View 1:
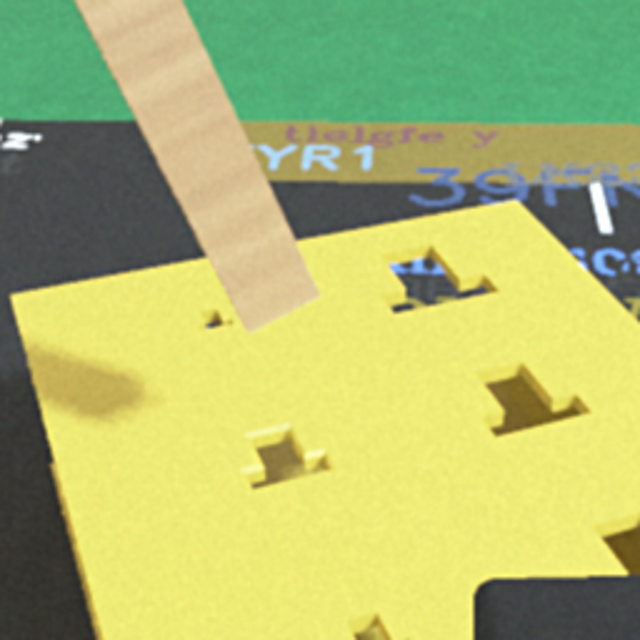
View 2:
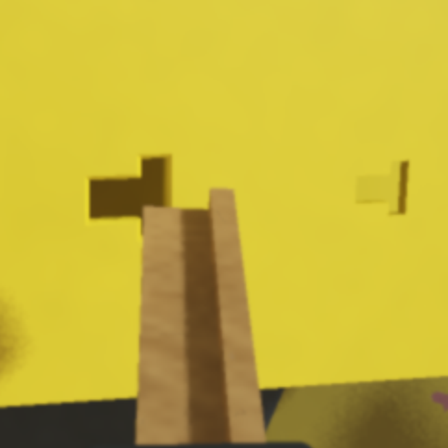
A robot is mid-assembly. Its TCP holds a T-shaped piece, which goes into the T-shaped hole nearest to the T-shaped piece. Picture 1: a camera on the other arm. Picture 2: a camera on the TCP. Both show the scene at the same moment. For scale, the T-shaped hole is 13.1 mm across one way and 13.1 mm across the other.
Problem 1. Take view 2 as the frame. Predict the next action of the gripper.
Tilt the T-shaped piece's tail end 14 degrees right and 18 degrees up in the image, pivoting on its tip. Move the T-shaped piece 1.3 mm left and 1.0 mm down in the image. Then push it straight in.

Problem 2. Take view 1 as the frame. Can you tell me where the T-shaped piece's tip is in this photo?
[275, 303]

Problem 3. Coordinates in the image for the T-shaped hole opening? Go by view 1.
[280, 453]

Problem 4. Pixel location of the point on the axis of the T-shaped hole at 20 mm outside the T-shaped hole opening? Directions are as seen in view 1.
[271, 350]

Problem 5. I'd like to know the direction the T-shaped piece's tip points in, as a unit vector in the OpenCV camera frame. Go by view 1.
[0.36, 0.79, 0.49]

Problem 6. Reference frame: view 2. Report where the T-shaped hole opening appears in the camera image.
[129, 199]

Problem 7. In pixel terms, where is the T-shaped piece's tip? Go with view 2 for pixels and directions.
[186, 225]

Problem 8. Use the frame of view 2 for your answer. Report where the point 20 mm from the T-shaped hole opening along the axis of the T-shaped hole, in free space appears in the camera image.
[160, 221]

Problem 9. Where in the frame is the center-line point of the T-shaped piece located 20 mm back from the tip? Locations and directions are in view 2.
[189, 304]

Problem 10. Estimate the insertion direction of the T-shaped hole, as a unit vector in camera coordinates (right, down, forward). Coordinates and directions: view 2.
[-0.15, -0.23, 0.96]

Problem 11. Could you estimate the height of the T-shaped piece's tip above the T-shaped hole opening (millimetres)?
28.8

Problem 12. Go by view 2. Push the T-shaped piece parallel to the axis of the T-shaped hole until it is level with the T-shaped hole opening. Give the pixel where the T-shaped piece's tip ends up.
[136, 193]

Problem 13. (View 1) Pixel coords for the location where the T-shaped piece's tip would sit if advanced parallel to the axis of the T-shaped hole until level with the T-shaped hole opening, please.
[288, 456]
